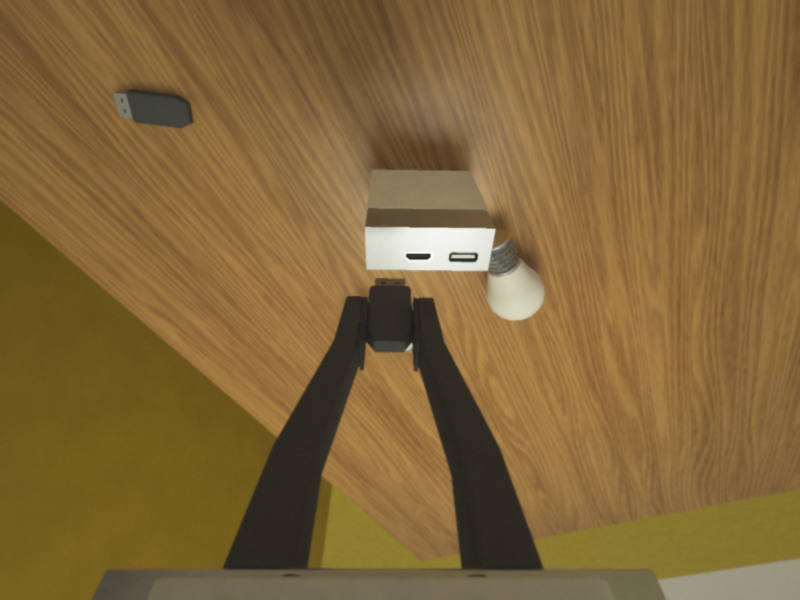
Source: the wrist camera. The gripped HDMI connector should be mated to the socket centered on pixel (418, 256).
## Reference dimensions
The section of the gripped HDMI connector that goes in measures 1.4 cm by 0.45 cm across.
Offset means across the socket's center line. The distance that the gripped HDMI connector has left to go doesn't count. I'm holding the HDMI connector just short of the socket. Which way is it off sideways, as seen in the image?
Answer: Left.

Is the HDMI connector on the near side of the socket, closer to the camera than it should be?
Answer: Yes

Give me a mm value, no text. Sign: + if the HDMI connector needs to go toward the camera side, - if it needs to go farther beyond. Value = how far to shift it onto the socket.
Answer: -8

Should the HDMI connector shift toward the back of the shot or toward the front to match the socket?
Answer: Toward the back
